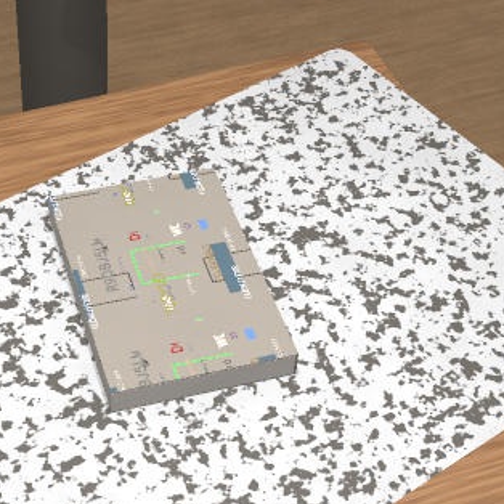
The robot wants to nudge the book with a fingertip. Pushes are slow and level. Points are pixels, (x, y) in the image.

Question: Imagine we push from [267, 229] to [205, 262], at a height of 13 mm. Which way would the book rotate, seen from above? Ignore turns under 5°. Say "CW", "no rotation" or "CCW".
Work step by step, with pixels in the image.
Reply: In the image, it goes mostly left.
The center of mass is at [166, 281].
The push's line passes through the center of mass.
Pushing left, through the center of mass, slides it with almost no turn.
Answer: no rotation
